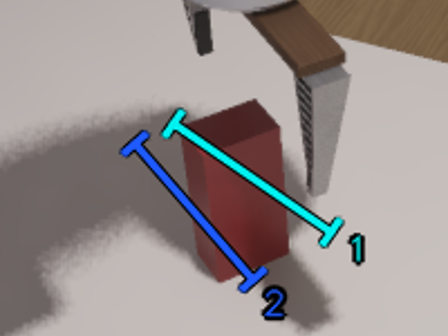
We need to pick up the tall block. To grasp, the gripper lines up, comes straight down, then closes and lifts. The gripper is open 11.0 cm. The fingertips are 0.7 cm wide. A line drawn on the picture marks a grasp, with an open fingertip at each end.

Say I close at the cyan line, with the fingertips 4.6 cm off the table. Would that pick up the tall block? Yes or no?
Yes
